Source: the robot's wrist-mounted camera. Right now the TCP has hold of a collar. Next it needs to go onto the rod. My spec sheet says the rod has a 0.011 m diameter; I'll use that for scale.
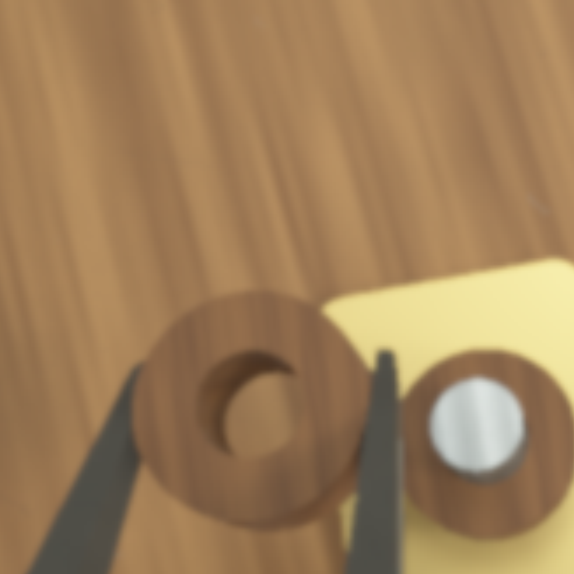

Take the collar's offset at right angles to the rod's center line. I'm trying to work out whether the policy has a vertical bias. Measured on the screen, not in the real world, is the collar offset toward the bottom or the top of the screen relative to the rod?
Bottom

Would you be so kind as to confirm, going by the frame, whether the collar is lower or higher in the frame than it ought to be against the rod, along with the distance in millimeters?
Lower, 0.8 mm

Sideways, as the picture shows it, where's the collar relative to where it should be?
Too far left

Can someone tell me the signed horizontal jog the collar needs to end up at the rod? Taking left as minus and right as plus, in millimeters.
+22.8 mm
